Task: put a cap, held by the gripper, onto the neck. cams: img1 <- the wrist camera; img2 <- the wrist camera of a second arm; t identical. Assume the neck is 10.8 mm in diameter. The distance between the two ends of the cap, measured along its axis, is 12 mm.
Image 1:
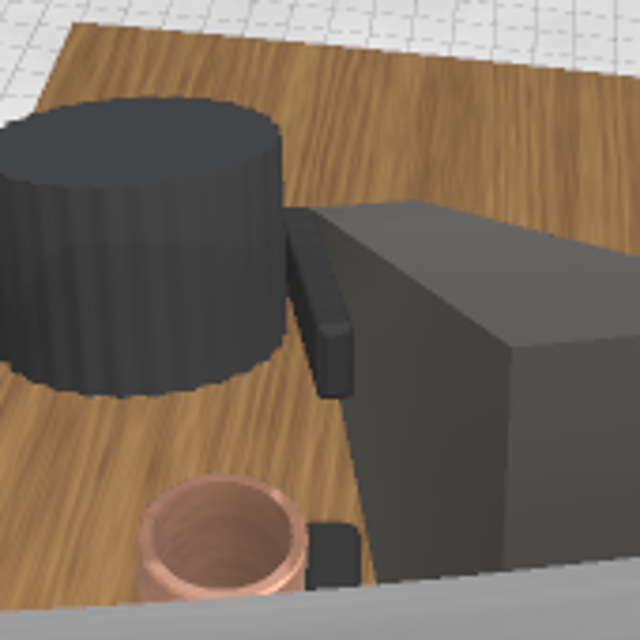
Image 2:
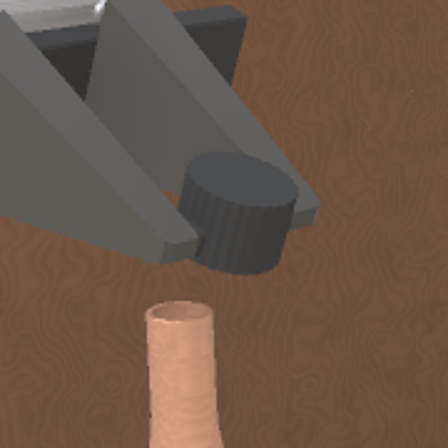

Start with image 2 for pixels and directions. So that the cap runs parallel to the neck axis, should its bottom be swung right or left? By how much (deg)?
right, 14°
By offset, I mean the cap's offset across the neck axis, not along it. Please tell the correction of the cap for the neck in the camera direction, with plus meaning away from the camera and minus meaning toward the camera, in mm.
+1.9 mm
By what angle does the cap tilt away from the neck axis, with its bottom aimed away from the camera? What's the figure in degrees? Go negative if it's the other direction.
13
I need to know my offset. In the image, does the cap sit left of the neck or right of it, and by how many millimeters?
Right of it, 8.0 mm
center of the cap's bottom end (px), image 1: (142, 332)
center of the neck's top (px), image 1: (222, 534)
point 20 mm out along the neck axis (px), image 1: (225, 299)
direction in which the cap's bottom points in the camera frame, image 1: [0.08, 0.94, 0.33]
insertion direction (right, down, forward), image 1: [0.05, 0.78, 0.62]
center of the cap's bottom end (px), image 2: (226, 246)
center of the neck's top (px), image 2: (179, 311)
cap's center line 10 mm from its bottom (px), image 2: (239, 192)
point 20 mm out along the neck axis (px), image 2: (173, 192)
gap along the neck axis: 11.3 mm
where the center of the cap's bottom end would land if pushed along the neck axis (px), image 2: (228, 312)
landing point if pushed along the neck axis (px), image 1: (146, 457)
